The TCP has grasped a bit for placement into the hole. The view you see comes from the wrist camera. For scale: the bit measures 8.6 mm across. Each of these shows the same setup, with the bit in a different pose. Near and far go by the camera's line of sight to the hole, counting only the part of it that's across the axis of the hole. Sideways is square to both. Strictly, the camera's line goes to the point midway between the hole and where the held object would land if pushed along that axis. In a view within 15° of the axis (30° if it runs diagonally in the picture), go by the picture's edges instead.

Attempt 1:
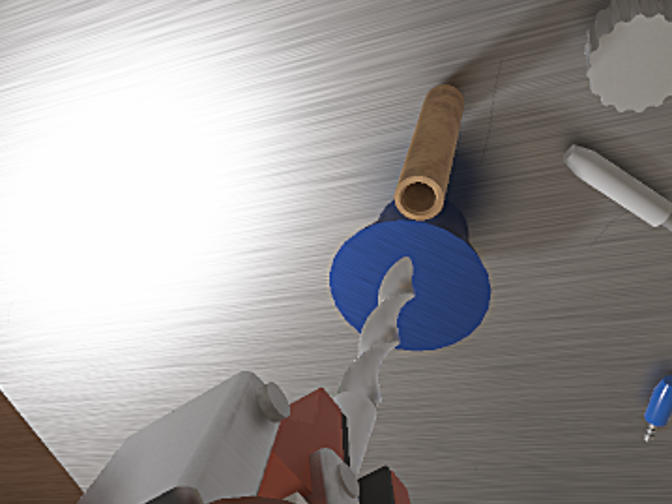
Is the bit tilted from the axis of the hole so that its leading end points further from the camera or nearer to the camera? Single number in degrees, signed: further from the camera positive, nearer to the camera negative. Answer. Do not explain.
10

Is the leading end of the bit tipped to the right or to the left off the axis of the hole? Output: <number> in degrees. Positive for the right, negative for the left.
3

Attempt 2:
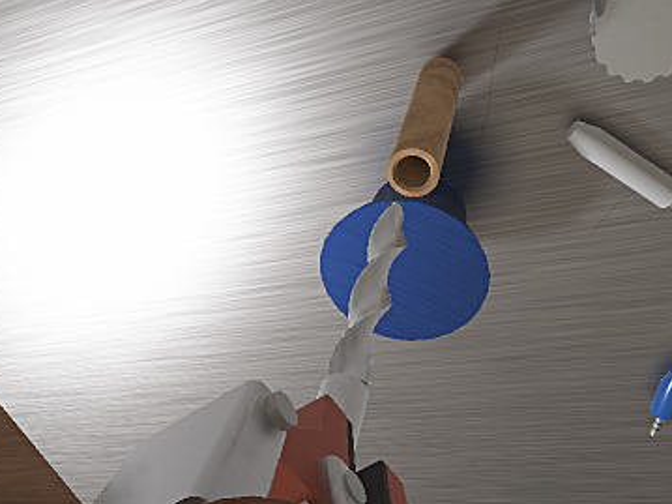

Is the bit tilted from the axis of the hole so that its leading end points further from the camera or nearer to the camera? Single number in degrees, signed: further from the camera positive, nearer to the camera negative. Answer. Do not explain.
0

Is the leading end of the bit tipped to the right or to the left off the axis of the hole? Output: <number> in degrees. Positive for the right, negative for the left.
0

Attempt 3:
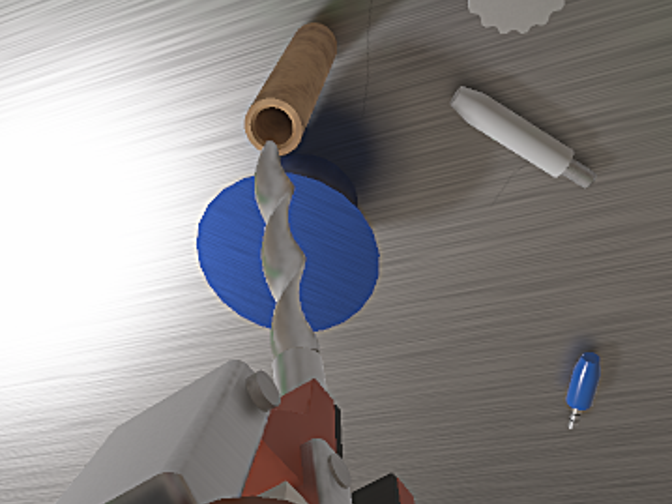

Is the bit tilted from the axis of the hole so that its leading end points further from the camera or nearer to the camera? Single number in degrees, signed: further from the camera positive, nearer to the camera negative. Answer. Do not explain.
-4

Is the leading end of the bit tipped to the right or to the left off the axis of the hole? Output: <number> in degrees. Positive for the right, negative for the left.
-19

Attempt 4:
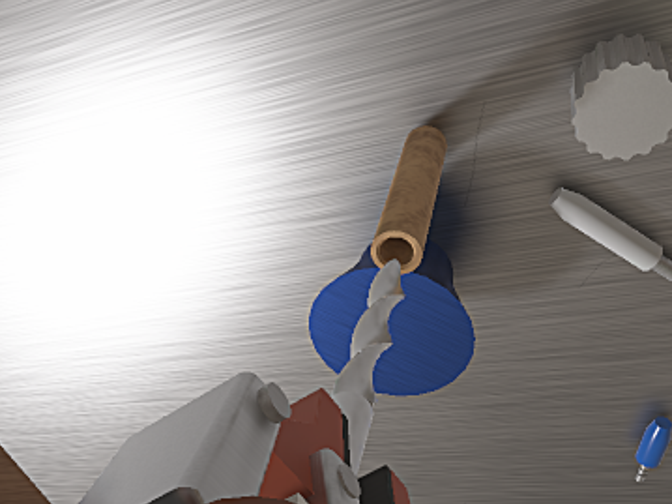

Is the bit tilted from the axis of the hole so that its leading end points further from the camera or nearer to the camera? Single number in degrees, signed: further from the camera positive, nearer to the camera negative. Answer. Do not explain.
11
